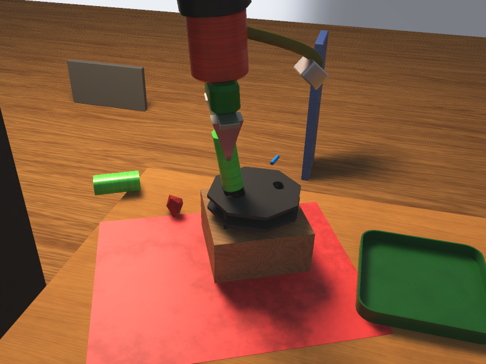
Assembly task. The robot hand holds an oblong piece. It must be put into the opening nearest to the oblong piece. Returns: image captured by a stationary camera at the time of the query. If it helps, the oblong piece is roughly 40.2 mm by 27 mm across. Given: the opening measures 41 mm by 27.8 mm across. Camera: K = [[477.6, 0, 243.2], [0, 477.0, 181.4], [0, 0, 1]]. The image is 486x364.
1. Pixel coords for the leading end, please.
[232, 184]
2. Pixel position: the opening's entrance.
[233, 189]
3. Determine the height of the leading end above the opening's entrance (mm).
11.1 mm
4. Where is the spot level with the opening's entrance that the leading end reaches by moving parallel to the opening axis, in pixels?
[232, 191]
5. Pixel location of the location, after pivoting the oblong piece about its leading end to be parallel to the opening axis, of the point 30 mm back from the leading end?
[232, 164]
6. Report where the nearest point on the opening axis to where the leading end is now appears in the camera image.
[234, 182]
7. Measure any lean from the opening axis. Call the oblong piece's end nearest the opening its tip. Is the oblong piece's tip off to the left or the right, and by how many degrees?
The right, 10°
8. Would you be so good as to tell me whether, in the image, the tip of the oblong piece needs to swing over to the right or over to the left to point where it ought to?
It needs to swing 10° over to the left.
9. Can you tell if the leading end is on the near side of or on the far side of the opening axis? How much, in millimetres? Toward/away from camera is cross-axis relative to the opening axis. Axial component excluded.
Hard to tell from this view: somewhere between 13.0 mm to the near side and 2.0 mm to the near side. I'd look again from closer, or from another side.
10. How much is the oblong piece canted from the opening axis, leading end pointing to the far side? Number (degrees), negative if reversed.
-4
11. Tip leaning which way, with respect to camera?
Toward the camera.
